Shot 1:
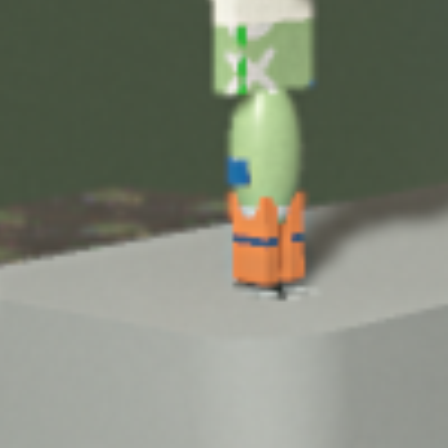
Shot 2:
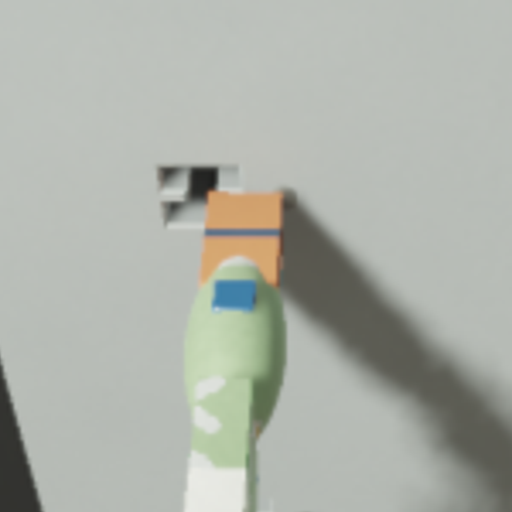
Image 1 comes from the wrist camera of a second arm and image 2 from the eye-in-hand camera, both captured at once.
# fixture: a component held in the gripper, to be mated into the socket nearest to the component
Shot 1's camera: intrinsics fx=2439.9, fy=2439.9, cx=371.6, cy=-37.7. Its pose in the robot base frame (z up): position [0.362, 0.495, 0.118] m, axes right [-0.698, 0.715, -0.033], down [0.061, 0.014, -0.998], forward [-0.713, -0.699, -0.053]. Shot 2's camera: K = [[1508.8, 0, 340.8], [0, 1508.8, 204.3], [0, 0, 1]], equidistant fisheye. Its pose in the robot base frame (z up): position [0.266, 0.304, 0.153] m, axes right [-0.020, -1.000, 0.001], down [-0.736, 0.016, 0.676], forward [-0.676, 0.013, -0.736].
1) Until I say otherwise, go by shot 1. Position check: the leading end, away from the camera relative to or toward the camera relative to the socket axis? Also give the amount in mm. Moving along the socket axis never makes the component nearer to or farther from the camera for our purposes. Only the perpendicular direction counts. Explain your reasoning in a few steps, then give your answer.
Shot 1: leading end at (268, 278), socket at (282, 292)
Shot 2: leading end at (246, 217), socket at (202, 197)
Let g be the gap along the axis, d the offset away from shot 1's camera, and s the offset to the right in shot 1
s ≈ -1.3 mm
In shot 1 it looks 1.5 mm out along the axis: 0.98 g + 0.19 d = 1.5
In shot 2 it looks 3.3 mm across the axis (right is positive): 0.83 d - 0.56 s = 3.3
Solving: g = 0.9 mm, d = 3.1 mm
Answer: away, 3.1 mm

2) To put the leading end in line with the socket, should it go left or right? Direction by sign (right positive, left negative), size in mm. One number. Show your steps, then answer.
Leading end at (268, 278), socket at (282, 292)
Gap along the axis ≈ 0.9 mm
Pushed straight in, it lands at (268, 287)
Its miss has a component of 13.1 px left
Scale that way ≈ 9.76 px/mm
Offset = 13.1 / 9.76 = 1.3 mm
Answer: 1.3

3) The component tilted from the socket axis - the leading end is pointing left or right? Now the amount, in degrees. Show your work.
Leading end at (268, 278)
20 mm back along its center line: (264, 85)
If it were straight, that would be at (261, 85)
The difference has a component of 2.7 px right
At about 9.75 px/mm, that's 2.7 / 9.75 = 0.3 mm
Its tail end leans asin(0.3 / 20) = 1° that way, so its leading end points left
Answer: left, 1 degree
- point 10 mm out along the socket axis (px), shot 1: (278, 195)
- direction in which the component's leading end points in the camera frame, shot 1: [0.02, 1.00, 0.06]
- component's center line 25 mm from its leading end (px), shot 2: (224, 497)
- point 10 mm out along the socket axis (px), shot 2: (193, 297)
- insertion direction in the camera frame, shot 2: [0.00, -0.68, 0.74]
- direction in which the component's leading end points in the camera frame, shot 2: [0.01, -0.68, 0.73]
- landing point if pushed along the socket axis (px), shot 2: (247, 208)

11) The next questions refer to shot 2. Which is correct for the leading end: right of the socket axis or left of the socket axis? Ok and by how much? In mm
right, 3.3 mm

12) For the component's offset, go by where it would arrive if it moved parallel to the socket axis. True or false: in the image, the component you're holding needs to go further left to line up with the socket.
True
